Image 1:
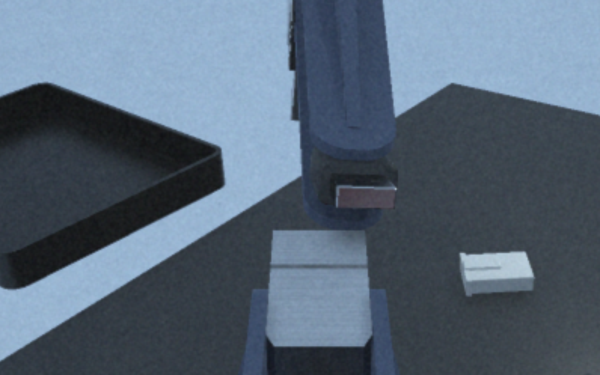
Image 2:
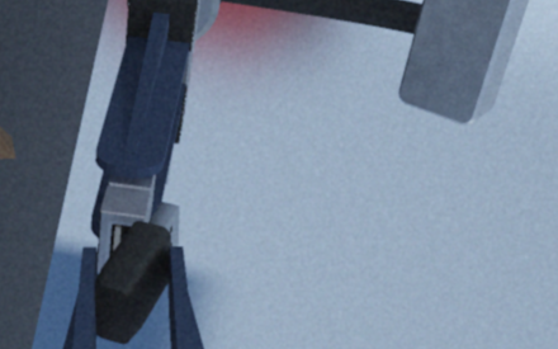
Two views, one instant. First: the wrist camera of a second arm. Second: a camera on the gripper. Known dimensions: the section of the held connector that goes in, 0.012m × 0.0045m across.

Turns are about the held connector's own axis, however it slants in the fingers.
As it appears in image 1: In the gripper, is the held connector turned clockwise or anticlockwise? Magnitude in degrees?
0°

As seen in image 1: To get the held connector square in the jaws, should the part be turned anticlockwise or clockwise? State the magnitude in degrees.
0°
